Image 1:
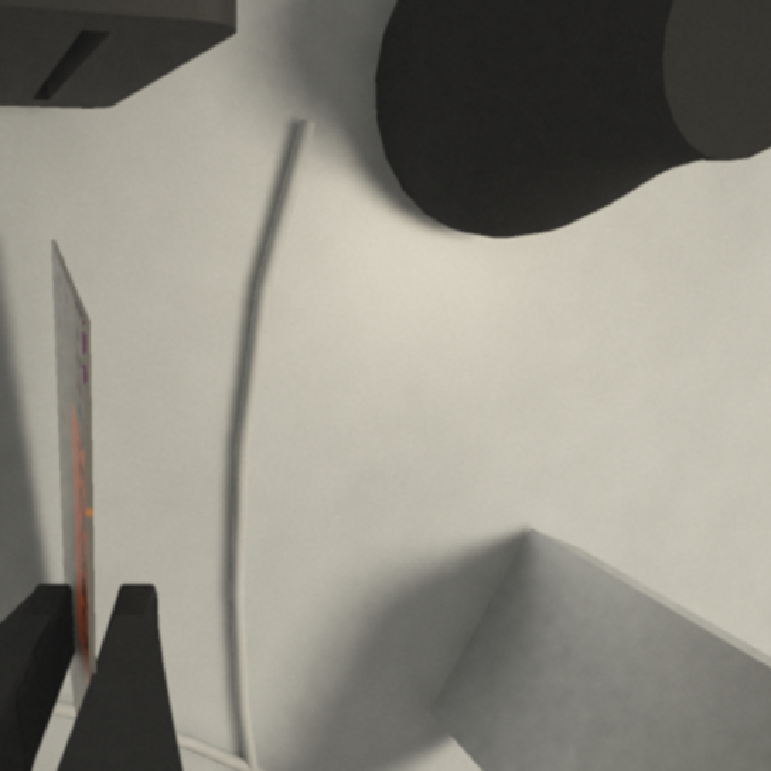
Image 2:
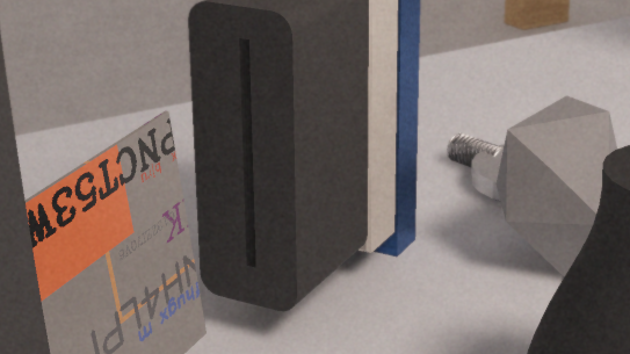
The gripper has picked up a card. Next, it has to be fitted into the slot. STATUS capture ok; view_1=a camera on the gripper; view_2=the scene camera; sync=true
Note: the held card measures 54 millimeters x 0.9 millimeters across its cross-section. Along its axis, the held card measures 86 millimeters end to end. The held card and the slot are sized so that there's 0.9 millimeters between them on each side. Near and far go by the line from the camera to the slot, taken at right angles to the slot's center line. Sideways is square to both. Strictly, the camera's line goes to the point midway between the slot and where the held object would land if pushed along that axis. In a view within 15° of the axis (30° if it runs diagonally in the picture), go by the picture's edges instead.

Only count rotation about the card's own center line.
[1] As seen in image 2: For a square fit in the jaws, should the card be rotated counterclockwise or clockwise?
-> Counterclockwise
